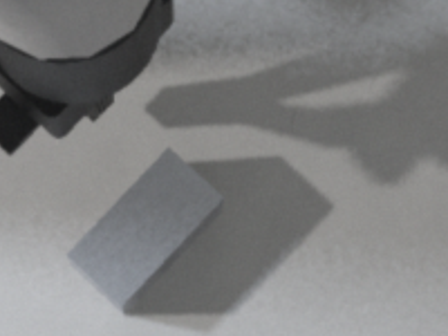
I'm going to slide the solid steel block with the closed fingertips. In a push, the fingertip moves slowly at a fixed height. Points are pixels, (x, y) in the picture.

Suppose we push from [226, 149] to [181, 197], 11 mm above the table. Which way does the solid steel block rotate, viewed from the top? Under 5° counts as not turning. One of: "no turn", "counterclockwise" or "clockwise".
no turn
